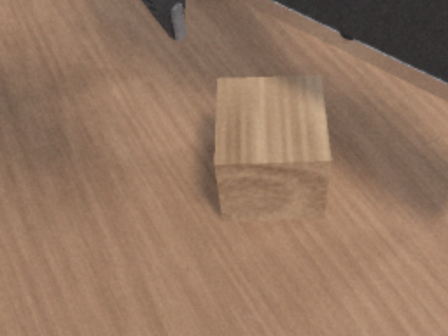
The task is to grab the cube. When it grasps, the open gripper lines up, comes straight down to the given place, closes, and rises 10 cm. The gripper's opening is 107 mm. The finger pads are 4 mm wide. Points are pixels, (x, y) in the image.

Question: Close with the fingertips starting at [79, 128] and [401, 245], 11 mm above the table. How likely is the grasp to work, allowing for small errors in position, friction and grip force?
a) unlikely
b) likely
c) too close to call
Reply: c
